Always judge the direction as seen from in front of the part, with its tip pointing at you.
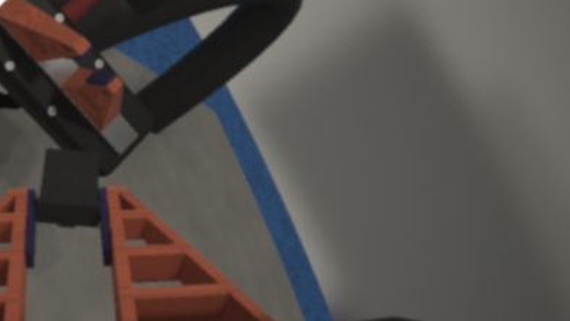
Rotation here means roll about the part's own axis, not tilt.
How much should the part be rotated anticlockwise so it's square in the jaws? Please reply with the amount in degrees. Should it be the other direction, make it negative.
-6
